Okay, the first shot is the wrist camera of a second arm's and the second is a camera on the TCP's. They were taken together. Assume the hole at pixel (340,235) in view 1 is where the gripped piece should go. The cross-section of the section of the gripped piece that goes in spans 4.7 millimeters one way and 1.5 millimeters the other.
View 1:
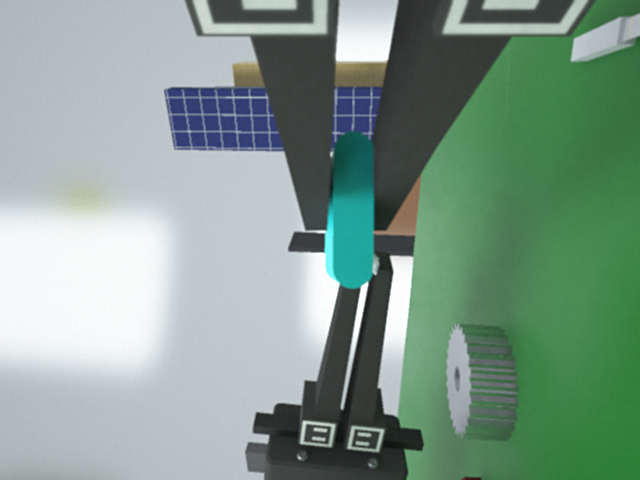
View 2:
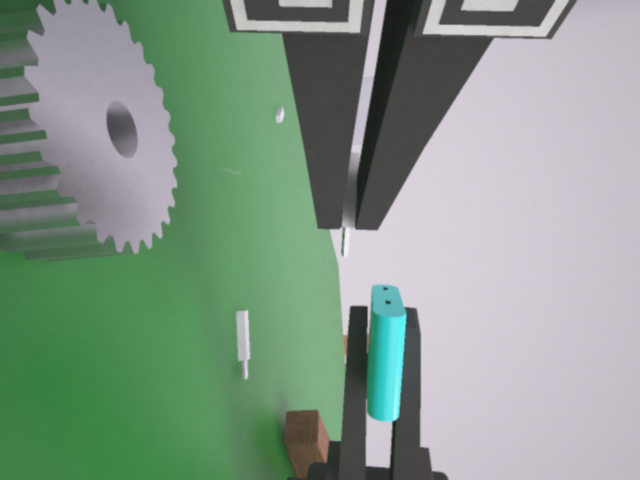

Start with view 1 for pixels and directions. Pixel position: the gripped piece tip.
(376, 269)
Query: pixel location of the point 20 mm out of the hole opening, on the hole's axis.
(335, 238)
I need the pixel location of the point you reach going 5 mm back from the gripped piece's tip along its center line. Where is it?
(373, 266)
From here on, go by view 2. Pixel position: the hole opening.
(388, 302)
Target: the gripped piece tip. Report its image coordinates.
(344, 256)
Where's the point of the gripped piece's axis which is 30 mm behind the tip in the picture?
(350, 159)
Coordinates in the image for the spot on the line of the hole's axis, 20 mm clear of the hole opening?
(392, 243)
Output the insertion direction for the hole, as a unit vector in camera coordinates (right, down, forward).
[-0.04, 0.99, 0.15]
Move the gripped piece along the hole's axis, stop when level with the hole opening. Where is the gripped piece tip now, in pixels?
(341, 309)
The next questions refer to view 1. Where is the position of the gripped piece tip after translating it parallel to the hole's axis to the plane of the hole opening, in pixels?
(385, 270)
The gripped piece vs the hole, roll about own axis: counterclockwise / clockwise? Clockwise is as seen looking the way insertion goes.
Counterclockwise
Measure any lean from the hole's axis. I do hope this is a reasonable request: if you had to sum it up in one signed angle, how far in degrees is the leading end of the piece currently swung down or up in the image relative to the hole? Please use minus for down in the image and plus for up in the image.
-11°
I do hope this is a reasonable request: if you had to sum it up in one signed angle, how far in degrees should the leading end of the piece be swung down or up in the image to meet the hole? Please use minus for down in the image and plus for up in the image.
+11°
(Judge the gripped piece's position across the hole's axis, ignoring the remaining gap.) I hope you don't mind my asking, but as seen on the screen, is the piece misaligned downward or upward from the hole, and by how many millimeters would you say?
Downward, 11.5 mm
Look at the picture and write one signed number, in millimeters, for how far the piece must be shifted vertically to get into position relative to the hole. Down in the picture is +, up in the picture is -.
-11.5 mm
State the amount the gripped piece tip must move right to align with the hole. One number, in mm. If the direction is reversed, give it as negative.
-14.8
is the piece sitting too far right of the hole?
yes
